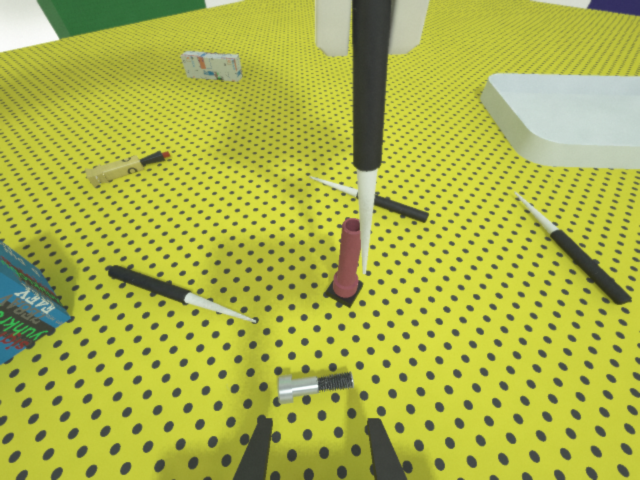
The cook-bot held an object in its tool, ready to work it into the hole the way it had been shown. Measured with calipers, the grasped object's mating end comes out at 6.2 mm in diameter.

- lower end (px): (364, 273)
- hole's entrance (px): (353, 225)
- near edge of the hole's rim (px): (352, 231)
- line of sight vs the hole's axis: 43°
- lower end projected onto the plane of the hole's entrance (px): (363, 275)
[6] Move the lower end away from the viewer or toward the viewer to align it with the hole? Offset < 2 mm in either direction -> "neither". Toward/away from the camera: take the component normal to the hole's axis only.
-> away
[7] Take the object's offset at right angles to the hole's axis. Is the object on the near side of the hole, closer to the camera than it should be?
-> Yes
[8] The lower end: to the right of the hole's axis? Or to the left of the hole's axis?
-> right
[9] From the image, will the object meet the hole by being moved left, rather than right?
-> Yes
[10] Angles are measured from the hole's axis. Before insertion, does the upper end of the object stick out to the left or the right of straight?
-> left
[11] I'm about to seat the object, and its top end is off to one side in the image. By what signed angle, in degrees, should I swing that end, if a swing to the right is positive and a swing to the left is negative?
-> 7°
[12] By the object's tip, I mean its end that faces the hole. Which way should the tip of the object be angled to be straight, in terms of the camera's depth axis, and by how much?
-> Away from the camera, 10°
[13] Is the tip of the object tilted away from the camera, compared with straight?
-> No
